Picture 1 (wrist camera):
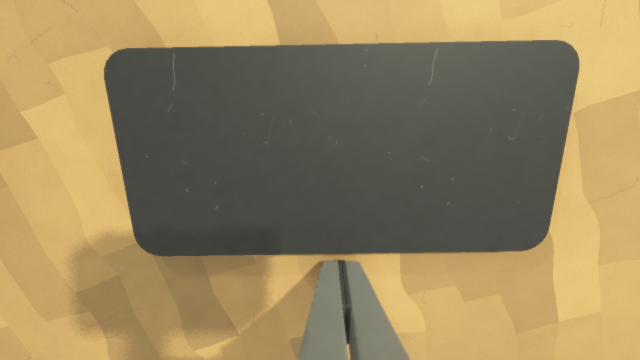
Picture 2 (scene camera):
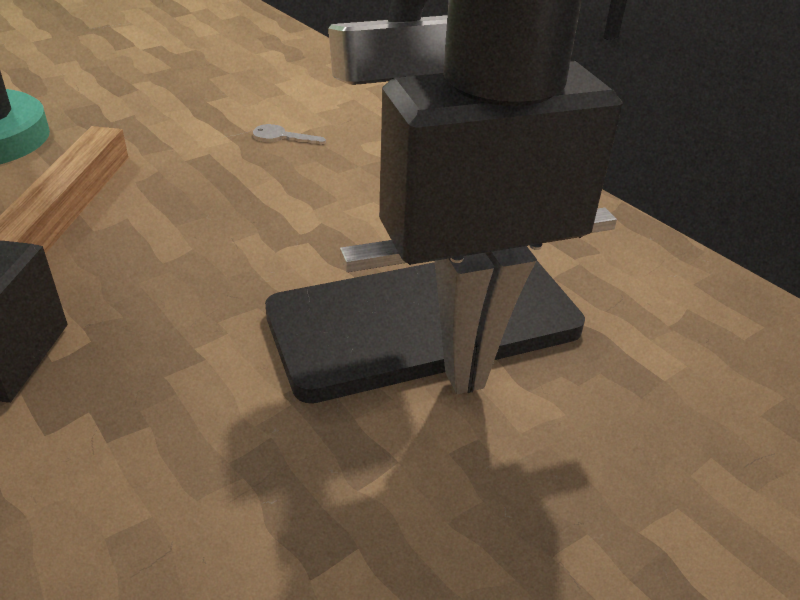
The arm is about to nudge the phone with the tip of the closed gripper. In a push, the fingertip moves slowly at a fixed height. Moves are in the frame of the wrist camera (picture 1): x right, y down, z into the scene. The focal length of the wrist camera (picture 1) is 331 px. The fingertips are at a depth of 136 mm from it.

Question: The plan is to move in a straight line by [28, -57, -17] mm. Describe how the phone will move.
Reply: It slides, and turns counterclockwise by about 30° (seen from above).

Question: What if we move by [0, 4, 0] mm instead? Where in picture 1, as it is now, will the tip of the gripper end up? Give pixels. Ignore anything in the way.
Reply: [340, 285]
